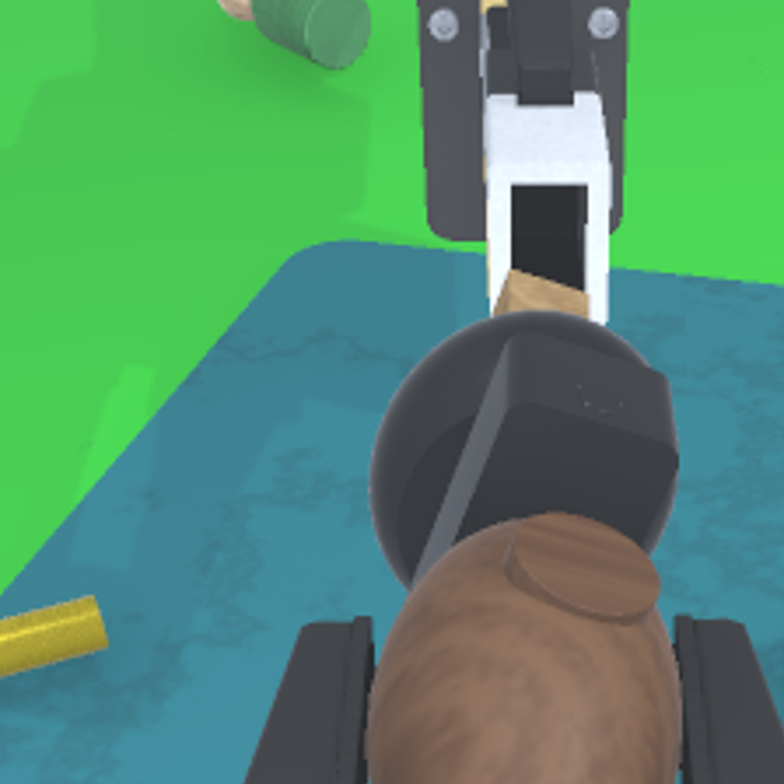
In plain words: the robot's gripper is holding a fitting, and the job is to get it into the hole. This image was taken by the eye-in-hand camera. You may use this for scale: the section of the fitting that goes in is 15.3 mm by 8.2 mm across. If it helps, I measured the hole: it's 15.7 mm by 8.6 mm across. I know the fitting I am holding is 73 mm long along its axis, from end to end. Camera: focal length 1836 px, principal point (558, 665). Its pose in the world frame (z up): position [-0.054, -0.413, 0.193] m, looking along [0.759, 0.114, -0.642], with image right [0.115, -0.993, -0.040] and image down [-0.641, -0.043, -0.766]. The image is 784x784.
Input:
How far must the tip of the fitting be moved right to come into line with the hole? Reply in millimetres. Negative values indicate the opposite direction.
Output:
3
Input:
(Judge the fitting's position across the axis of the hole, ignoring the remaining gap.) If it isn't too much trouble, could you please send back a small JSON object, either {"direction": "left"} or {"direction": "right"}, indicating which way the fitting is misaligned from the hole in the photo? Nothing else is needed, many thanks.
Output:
{"direction": "left"}
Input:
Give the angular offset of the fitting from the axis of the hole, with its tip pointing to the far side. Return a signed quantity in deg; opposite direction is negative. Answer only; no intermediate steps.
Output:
1
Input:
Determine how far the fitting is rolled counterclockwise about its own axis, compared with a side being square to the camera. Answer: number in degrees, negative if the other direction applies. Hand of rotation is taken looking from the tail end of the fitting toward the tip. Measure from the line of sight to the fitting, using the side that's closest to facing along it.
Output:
-19
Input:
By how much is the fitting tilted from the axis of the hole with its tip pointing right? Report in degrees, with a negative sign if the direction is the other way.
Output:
1
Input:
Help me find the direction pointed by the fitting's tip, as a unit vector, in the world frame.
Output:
[0.99, 0.13, -0.01]
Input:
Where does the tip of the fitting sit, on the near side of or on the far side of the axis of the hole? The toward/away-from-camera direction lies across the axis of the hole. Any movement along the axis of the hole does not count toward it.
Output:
near side
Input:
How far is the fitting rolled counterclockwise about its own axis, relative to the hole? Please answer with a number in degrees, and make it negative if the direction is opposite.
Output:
-20
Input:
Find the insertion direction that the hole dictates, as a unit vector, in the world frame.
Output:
[0.99, 0.16, 0.01]
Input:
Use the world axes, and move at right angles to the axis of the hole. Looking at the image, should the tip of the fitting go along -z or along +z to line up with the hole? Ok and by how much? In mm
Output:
-z, 5 mm
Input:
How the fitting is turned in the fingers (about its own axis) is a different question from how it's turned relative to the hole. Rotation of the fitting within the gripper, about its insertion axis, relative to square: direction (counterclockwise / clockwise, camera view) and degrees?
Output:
clockwise, 20°
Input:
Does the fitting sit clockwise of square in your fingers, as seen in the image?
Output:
Yes
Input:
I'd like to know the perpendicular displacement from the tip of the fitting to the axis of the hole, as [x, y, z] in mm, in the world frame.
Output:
[0.6, -3.5, -5.5]
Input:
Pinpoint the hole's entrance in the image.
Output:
(549, 247)
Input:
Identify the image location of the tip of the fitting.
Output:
(523, 342)
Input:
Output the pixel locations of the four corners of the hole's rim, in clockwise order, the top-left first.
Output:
(510, 184), (587, 183), (585, 308), (512, 309)
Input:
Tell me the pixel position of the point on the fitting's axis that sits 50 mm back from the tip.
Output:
(523, 659)
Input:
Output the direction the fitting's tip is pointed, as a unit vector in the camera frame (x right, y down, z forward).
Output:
[-0.02, -0.63, 0.77]
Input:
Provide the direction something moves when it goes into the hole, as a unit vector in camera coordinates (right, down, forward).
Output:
[-0.04, -0.65, 0.76]
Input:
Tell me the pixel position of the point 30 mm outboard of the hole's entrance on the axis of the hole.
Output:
(560, 387)
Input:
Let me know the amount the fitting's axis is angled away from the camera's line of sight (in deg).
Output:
29°
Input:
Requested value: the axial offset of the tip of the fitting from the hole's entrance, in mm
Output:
30 mm
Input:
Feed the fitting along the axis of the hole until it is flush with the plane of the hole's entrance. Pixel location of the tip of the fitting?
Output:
(515, 205)
